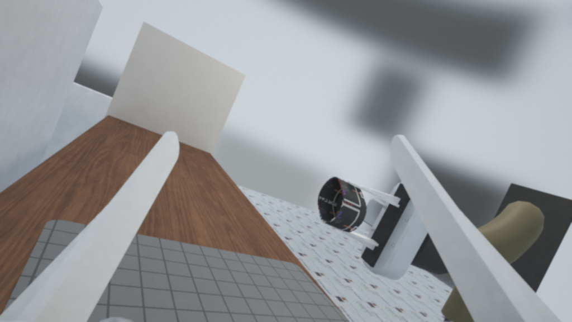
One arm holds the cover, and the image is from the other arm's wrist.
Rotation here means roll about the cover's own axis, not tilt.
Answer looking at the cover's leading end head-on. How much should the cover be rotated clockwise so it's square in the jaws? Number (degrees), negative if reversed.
-28.6

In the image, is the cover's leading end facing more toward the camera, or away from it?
toward

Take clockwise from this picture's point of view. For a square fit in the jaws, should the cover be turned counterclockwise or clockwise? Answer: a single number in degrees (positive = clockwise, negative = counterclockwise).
-28.6
